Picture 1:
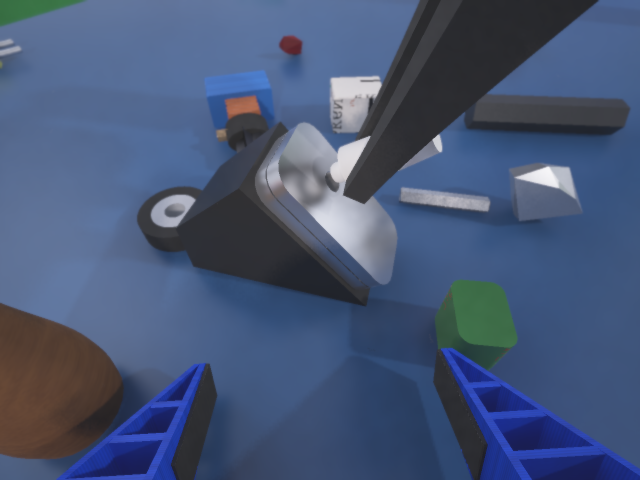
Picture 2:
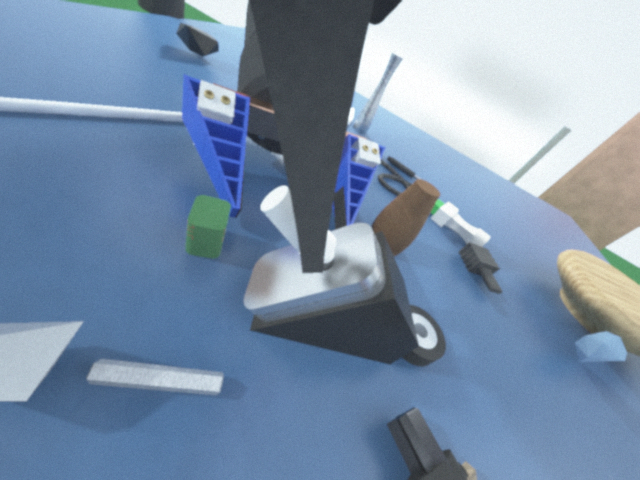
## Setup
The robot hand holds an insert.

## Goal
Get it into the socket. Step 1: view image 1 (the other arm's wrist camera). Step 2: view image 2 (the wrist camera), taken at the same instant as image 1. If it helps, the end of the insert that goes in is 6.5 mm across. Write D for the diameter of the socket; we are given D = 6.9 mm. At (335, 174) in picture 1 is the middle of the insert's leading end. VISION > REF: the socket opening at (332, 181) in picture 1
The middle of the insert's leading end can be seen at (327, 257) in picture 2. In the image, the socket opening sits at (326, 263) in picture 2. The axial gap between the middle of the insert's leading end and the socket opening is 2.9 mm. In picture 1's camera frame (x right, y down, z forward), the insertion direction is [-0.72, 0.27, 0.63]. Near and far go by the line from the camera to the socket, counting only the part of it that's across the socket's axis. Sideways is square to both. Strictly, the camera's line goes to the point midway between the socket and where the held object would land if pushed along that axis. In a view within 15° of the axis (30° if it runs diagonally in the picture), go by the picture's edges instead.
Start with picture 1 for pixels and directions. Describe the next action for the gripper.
Swing the insert's back end 5 deg up in the image and 5 deg toward the camera, pivoting on its tip. Shift the insert 1.8 mm down in the image and 1.1 mm away from the camera. Then guide it straight in.
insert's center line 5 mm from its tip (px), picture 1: (348, 168)
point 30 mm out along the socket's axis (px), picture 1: (415, 139)
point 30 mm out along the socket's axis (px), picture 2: (285, 206)
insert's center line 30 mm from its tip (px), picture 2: (277, 202)
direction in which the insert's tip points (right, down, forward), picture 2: [0.54, 0.61, 0.58]
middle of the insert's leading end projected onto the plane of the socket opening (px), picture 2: (331, 261)
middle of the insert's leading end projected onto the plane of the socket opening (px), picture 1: (328, 177)
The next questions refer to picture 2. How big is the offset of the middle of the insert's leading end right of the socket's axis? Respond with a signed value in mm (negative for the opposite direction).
2.0
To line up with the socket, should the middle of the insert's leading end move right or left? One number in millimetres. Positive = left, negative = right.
2.0
